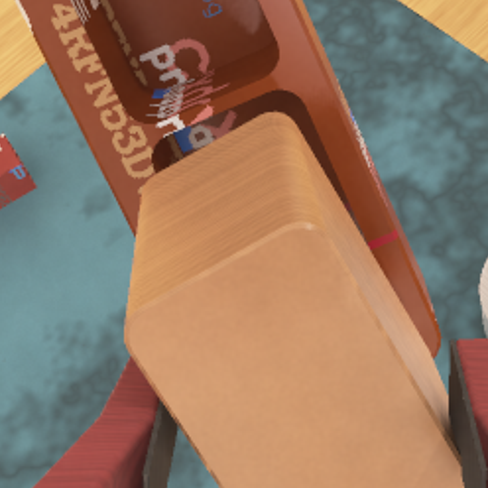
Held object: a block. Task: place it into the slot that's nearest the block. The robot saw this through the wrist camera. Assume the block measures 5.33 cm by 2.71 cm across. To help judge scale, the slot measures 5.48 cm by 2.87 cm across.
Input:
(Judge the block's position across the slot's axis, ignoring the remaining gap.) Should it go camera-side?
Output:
No.
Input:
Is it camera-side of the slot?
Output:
Yes.
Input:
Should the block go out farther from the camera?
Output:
Yes
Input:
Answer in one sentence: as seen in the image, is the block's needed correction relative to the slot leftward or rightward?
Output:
Its needed correction is leftward.
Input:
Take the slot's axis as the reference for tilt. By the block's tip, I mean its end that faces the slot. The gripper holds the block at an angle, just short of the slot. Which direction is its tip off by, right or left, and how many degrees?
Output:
Left, 3 degrees
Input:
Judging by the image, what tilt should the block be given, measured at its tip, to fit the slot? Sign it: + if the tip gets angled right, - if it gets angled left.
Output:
3°
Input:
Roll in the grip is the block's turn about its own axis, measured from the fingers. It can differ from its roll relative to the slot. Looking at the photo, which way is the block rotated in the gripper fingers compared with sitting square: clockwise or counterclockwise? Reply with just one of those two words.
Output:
counterclockwise
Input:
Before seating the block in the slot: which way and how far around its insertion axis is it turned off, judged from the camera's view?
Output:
counterclockwise 6°
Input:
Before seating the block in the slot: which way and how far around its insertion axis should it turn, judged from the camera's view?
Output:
clockwise 6°
